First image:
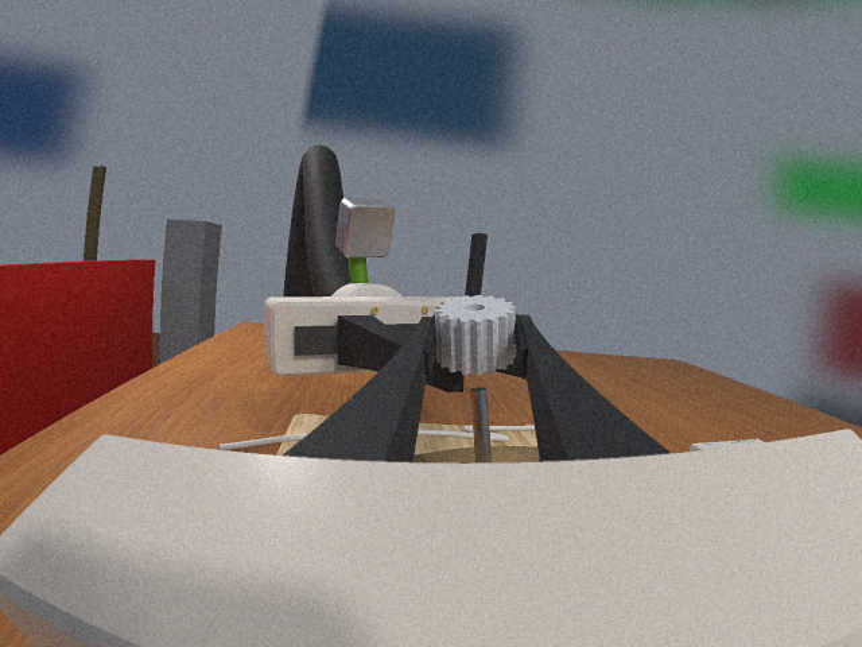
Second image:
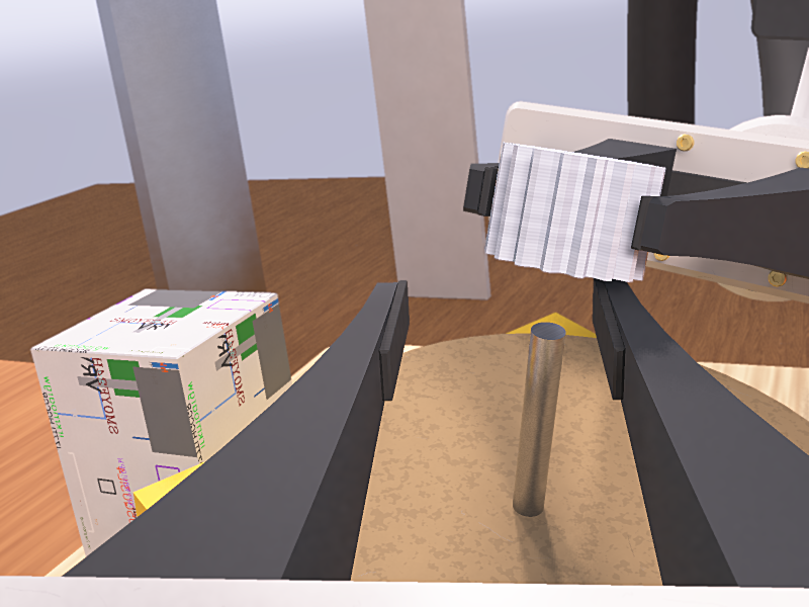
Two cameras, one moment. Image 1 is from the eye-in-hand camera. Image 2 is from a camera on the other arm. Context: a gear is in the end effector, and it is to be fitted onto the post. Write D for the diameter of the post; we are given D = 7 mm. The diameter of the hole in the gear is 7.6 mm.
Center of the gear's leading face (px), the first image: (475, 357)
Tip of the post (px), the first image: (478, 389)
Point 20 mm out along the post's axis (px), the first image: (473, 341)
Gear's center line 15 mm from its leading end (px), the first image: (475, 322)
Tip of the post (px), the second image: (548, 330)
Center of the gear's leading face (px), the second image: (562, 263)
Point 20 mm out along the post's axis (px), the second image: (558, 240)
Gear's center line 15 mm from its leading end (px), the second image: (577, 187)
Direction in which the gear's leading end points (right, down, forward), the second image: [-0.15, 0.97, 0.20]
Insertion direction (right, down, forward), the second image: [-0.03, 0.88, 0.48]
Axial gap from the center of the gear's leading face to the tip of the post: 13.7 mm
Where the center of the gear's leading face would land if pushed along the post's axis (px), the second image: (555, 323)
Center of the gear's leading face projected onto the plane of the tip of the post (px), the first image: (478, 390)
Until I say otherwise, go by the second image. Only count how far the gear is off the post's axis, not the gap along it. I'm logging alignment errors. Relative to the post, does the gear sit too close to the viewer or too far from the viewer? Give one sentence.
It sits too far from the viewer.
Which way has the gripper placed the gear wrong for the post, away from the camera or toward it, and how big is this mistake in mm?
Away from the camera, 3.2 mm.
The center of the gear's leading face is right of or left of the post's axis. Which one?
Right
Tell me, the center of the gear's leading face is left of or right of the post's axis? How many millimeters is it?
1.3 mm right
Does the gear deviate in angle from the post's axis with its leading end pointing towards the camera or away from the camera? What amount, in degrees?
18 degrees towards
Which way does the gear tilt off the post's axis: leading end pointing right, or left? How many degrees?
4 degrees left
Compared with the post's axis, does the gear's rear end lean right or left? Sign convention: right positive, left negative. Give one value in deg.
4
